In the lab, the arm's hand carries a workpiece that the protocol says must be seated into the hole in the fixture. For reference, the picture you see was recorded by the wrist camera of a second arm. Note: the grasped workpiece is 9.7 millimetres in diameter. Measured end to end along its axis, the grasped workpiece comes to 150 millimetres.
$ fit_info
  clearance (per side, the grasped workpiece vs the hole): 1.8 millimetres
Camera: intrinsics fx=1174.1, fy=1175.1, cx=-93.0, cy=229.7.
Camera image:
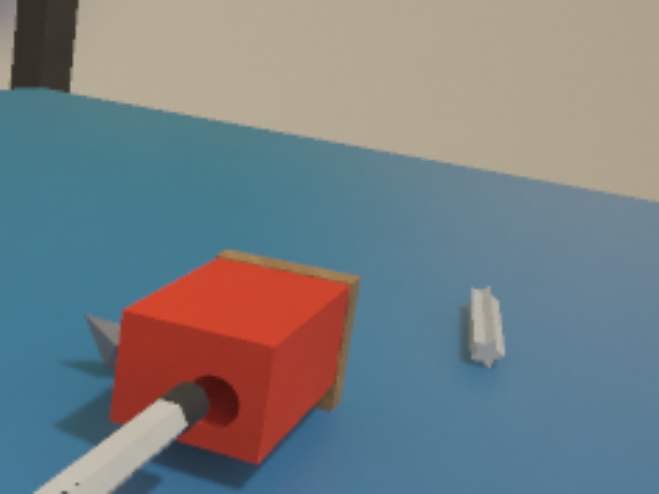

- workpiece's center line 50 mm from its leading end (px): [102, 471]
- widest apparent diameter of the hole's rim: 57 px
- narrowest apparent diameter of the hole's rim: 49 px
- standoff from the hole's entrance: 6.7 mm
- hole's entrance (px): [212, 402]
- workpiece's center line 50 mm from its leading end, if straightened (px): [102, 471]

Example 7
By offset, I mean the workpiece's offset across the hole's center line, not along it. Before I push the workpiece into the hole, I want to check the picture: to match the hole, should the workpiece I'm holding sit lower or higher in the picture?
lower

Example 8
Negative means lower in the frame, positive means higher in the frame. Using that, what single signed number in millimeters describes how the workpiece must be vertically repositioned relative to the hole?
-1.8 mm
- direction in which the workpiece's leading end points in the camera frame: [0.56, -0.17, 0.81]
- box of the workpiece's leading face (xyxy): [175, 385, 206, 416]
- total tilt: 0°
